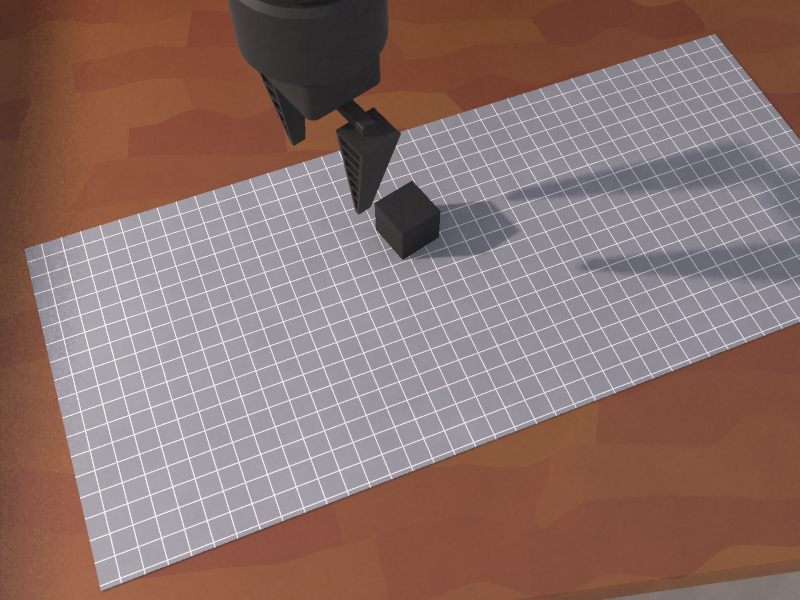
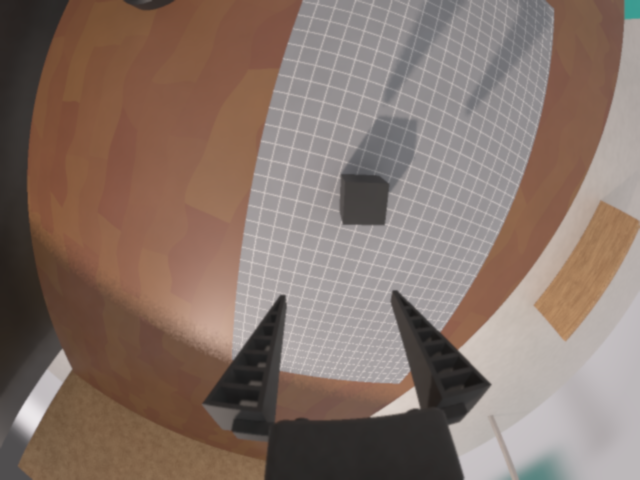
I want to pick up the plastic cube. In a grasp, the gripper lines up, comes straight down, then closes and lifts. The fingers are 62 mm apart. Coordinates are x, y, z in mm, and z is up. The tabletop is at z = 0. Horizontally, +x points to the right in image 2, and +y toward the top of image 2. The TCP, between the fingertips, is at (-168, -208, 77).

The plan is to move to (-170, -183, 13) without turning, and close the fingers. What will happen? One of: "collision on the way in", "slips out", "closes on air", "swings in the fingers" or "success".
collision on the way in

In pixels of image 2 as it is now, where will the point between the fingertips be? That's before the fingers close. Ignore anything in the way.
(331, 219)

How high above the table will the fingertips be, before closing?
13 mm
